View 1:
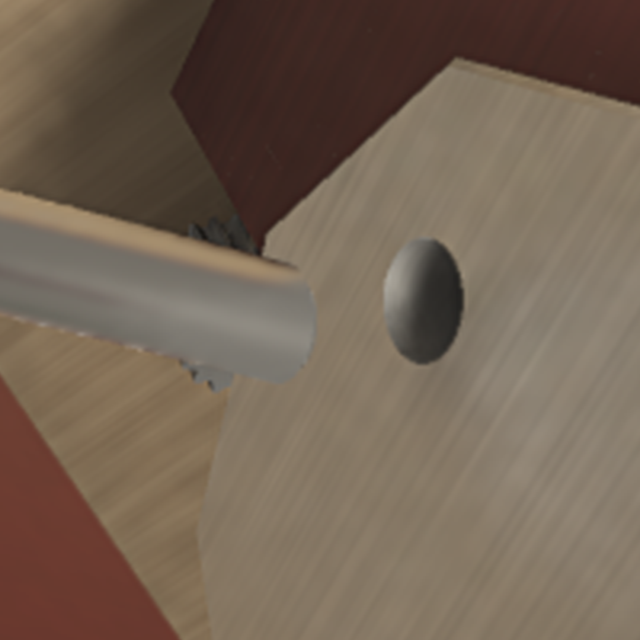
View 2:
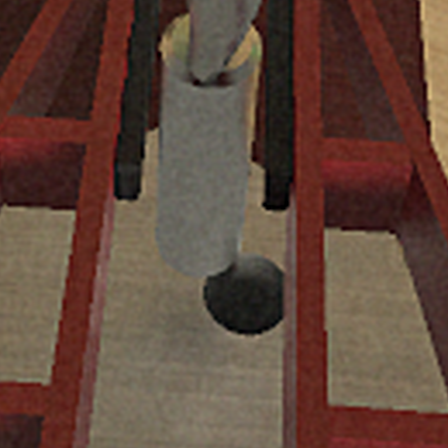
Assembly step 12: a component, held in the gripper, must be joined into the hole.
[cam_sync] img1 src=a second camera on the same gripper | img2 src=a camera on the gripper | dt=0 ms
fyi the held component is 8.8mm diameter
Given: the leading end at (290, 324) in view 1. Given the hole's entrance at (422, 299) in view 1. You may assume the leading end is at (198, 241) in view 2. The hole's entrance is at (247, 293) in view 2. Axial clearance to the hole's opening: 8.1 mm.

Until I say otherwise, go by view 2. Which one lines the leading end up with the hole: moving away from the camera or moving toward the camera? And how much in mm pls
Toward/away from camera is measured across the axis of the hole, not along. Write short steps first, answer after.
View 2: leading end at (198, 241), hole at (247, 293)
View 1: leading end at (290, 324), hole at (422, 299)
Let g be the gap along the axis, d the offset away from view 2's camera, and s the offset to the right in view 2
s ≈ -5.5 mm
In view 2 it looks 4.2 mm out along the axis: 0.48 g + 0.87 d + 0.03 s = 4.2
In view 1 it looks 8.6 mm out along the axis: 0.81 g + 0.48 d - 0.33 s = 8.6
Solving: g = 8.0 mm, d = 0.6 mm
Final answer: Toward, 0.6 mm
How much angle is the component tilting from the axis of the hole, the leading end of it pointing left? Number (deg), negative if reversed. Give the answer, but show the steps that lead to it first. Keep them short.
Leading end at (198, 241)
30 mm back along its center line: (210, 56)
If it were straight, that would be at (210, 56)
The difference has a component of 0.0 px left
At about 11.42 px/mm, that's 0.0 / 11.42 = 0.0 mm
Its tail end leans asin(0.0 / 30) = 0° that way
Final answer: 0
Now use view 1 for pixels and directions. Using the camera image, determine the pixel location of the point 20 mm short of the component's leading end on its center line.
(46, 263)
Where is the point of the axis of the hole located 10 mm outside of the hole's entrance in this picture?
(301, 268)
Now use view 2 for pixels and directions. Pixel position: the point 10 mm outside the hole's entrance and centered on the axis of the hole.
(252, 241)
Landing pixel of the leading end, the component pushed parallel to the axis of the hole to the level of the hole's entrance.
(195, 282)
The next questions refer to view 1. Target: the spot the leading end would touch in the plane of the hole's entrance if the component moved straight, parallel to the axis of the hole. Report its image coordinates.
(386, 348)
